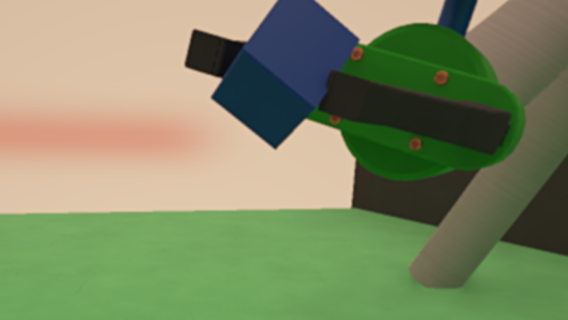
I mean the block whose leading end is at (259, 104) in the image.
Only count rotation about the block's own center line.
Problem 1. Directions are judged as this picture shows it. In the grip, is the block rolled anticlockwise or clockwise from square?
clockwise
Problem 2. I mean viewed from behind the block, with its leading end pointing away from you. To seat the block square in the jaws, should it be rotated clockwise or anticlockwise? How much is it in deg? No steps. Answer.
clockwise, 32°
